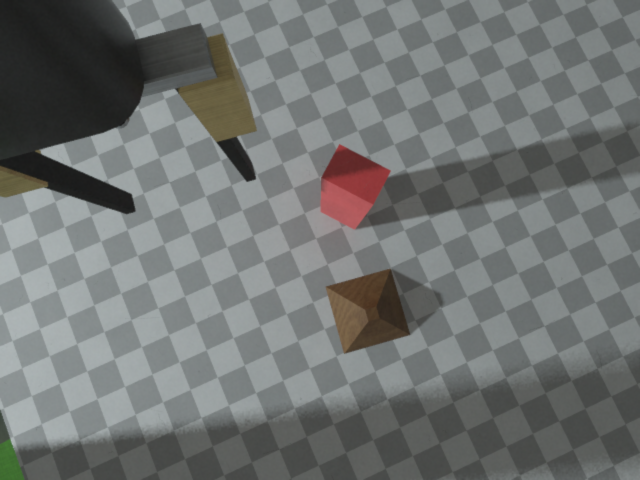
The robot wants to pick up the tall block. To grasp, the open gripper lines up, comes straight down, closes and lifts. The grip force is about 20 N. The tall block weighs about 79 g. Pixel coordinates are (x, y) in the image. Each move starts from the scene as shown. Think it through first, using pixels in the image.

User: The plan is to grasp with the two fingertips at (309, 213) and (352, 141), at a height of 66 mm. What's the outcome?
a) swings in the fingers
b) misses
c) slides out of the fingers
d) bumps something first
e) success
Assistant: Way in: clear.
The fingers overlap it by 47 mm from their tips.
Width at the pads: 23 mm
Once gripped, the pads press on it head-on.
Weight: about 79 g
Center of mass: (348, 195), 16 mm horizontally from the middle of where it's gripped
The pads can hold that.
Answer: e

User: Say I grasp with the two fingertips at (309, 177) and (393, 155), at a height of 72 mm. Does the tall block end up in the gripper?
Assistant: Way in: clear.
The fingers overlap it by 41 mm from their tips.
They only catch its edge, so the first finger pushes it aside.
Answer: No.

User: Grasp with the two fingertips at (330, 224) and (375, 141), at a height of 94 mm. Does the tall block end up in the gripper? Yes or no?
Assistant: Way in: clear.
The fingers overlap it by 19 mm from their tips.
Width at the pads: 22 mm
Once gripped, the pads press on it head-on.
Weight: about 79 g
Center of mass: (348, 195), 0 mm horizontally from the middle of where it's gripped
The pads can hold that.
Answer: Yes

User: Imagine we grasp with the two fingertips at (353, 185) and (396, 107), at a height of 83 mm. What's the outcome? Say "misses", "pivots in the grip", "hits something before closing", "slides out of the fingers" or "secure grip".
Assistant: Way in: a finger hits the tall block at (350, 169).
Answer: hits something before closing

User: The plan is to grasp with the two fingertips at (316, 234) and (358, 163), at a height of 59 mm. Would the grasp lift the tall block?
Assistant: Way in: clear.
The fingers overlap it by 54 mm from their tips.
Width at the pads: 25 mm
Once gripped, the pads press on it head-on.
Weight: about 79 g
Center of mass: (348, 195), 5 mm horizontally from the middle of where it's gripped
The pads can hold that.
Answer: Yes.

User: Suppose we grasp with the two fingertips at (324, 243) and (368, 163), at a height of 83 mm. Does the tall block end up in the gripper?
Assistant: Way in: clear.
The fingers overlap it by 30 mm from their tips.
Width at the pads: 25 mm
Once gripped, the pads press on it head-on.
Weight: about 79 g
Center of mass: (348, 195), 2 mm horizontally from the middle of where it's gripped
The pads can hold that.
Answer: Yes

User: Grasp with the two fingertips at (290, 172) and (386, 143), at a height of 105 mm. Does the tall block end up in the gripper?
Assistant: Way in: clear.
The fingers overlap it by 8 mm from their tips.
They meet a corner or a slope.
That's too steep for friction to hold.
Answer: No

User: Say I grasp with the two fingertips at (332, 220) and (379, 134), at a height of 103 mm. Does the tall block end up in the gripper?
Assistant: Way in: clear.
The fingers overlap it by 10 mm from their tips.
Width at the pads: 22 mm
Once gripped, the pads press on it head-on.
Weight: about 79 g
Center of mass: (348, 195), 0 mm horizontally from the middle of where it's gripped
The pads can hold that.
Answer: Yes.
